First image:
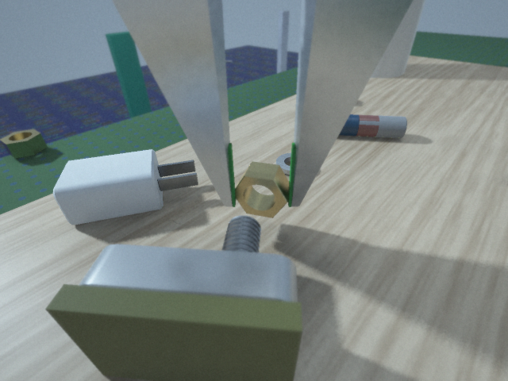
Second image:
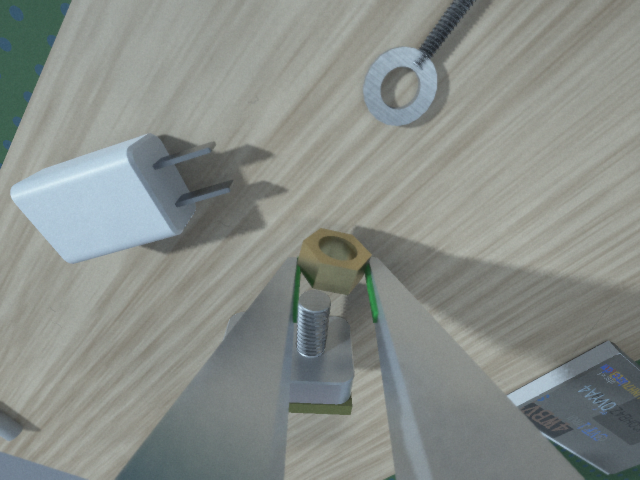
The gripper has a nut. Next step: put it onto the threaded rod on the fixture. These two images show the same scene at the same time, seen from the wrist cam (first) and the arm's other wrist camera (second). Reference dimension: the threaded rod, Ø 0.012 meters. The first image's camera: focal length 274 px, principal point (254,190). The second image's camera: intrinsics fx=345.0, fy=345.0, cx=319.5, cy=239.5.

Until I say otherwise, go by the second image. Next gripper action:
Swing the nut's tail end 10° left, pivoting on its leading end. Move the nut 4 mm left and 2 mm farther from the camera. Then push it straight on.
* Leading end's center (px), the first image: (259,198)
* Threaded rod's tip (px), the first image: (244,227)
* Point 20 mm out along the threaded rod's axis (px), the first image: (250,192)
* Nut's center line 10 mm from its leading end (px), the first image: (265,183)
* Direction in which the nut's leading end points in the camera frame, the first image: [-0.27, 0.59, -0.76]
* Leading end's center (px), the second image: (329,272)
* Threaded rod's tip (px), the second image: (314,300)
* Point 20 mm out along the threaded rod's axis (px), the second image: (318,253)
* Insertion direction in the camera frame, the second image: [-0.07, 0.84, 0.54]
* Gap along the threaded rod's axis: 14 mm
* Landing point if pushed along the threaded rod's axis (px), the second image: (326,304)
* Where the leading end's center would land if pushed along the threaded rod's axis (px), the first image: (255,223)
